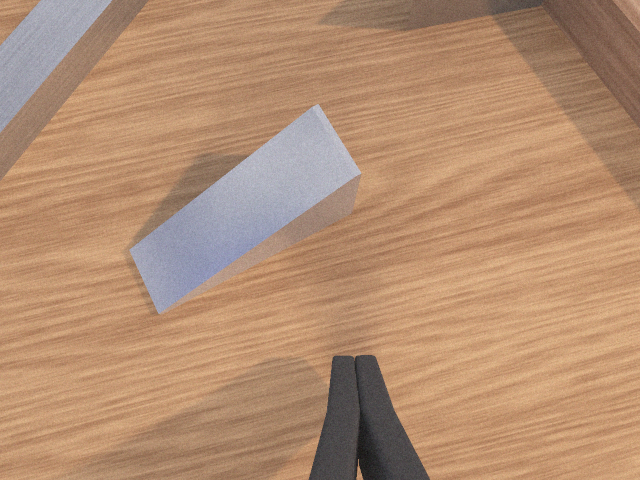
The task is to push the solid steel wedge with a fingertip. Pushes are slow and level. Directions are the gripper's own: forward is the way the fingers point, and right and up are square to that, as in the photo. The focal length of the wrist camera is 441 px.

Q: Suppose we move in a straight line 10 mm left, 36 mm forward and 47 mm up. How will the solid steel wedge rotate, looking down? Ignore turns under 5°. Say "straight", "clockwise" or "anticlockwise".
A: anticlockwise

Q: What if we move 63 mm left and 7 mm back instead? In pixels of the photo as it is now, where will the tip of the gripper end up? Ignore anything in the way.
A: (124, 404)

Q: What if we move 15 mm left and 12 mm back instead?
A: (299, 416)

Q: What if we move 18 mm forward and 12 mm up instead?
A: (350, 313)

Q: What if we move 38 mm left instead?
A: (221, 385)
